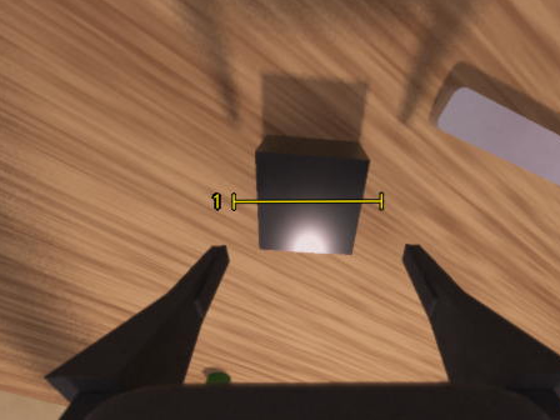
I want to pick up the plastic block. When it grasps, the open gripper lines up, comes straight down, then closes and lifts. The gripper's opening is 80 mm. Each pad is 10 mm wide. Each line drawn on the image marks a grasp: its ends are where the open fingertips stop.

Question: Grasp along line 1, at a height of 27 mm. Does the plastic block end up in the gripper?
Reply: Yes
